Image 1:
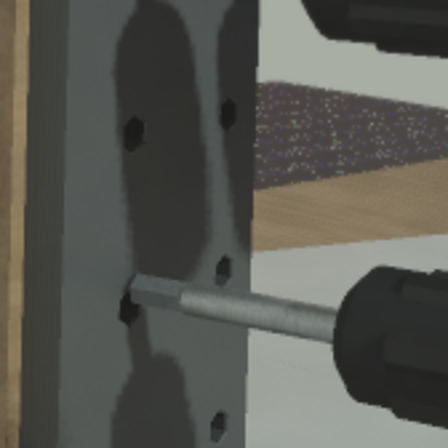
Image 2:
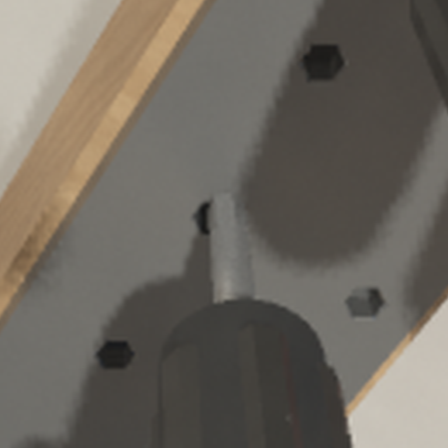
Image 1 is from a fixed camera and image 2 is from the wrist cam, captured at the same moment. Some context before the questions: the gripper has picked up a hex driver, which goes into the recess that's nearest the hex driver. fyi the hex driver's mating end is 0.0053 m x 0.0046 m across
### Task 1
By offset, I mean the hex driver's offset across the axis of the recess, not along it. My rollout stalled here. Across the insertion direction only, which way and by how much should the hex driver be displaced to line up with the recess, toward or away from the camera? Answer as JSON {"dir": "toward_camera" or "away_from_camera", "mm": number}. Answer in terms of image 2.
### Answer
{"dir": "away_from_camera", "mm": 2.5}
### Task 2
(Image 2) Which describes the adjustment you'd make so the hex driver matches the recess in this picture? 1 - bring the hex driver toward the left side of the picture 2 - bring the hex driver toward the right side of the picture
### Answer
1
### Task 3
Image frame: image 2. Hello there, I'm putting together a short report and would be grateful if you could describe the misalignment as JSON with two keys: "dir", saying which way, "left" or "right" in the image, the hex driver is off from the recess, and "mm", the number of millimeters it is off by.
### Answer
{"dir": "right", "mm": 2.0}
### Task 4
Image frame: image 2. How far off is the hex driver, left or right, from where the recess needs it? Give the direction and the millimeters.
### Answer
2.0 mm right
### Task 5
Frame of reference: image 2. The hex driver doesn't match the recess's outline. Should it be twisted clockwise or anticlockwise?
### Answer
clockwise
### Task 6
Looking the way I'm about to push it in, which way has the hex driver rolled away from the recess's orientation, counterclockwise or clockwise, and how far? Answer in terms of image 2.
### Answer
Counterclockwise, 14.1°.
